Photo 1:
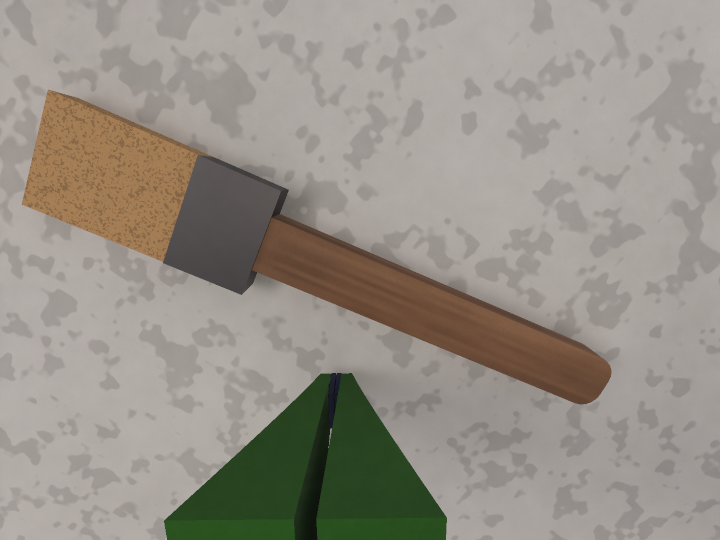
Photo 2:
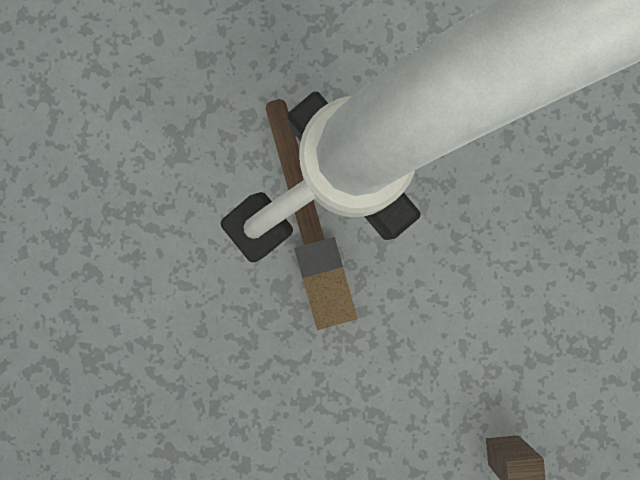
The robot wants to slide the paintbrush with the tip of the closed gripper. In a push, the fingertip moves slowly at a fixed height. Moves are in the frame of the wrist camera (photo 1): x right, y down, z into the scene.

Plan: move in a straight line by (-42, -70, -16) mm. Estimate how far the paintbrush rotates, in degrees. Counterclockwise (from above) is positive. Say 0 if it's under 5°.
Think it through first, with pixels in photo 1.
The push goes from (337, 388) to (201, 185).
In photo 1, it goes mostly up.
The center of mass is at (297, 254).
The push's line passes left of the center of mass.
Pushing up, left of the center of mass, turns it clockwise.
Answer: -15

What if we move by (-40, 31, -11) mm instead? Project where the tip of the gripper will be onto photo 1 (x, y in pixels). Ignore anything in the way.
(216, 490)

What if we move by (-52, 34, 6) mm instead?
(200, 473)

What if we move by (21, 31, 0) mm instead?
(393, 473)
